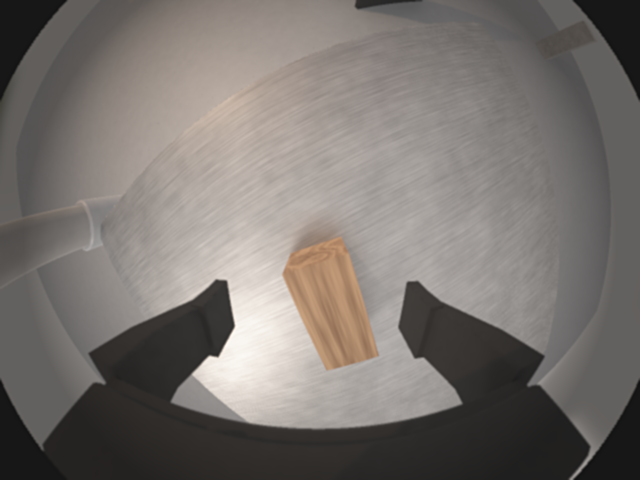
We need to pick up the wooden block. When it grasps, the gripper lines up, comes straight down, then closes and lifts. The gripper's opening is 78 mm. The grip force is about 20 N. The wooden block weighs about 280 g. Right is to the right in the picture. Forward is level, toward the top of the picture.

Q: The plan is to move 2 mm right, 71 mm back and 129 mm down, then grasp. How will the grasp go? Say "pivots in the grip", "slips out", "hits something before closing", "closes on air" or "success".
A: hits something before closing

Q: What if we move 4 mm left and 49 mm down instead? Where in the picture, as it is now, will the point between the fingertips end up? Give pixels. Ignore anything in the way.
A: (311, 269)

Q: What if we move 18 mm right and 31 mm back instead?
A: (353, 358)

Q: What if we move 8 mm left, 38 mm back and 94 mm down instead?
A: (308, 289)

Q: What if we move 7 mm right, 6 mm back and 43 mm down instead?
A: (328, 280)

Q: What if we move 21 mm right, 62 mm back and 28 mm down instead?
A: (347, 360)

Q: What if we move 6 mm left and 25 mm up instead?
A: (298, 347)

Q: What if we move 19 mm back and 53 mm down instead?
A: (317, 291)
